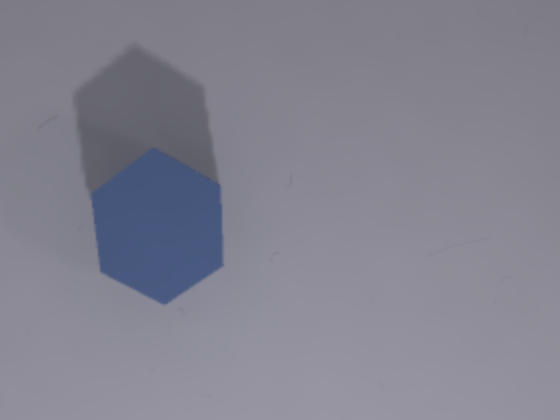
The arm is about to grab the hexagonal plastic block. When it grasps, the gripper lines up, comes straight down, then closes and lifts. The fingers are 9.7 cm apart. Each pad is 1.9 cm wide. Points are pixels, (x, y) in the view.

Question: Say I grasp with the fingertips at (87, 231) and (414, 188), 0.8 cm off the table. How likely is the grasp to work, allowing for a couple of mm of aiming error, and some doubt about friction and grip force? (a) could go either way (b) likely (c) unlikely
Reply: b
